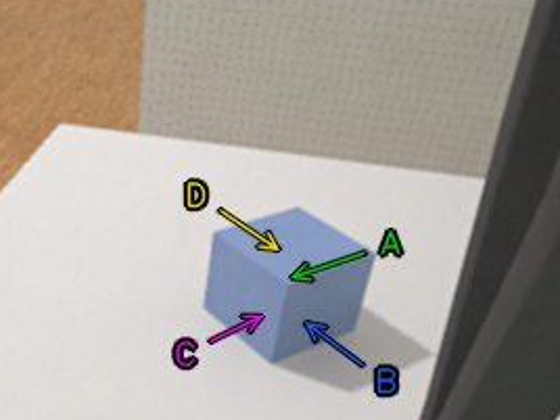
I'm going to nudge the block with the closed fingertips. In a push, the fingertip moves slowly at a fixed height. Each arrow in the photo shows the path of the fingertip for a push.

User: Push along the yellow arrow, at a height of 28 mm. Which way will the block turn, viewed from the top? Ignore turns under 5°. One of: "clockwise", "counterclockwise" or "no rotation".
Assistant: clockwise
